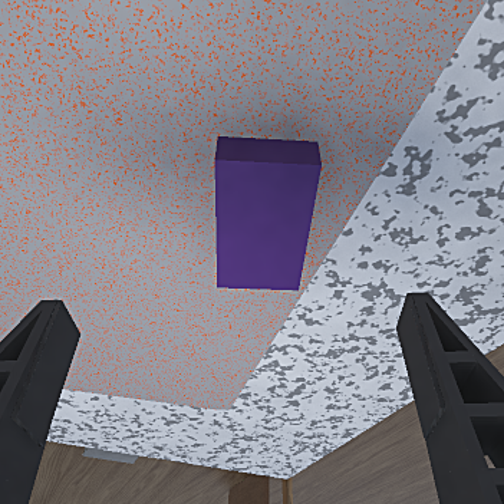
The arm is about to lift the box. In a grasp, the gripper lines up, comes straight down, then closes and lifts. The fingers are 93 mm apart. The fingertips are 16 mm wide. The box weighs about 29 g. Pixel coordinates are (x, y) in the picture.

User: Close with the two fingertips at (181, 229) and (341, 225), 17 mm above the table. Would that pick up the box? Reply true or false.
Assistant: true
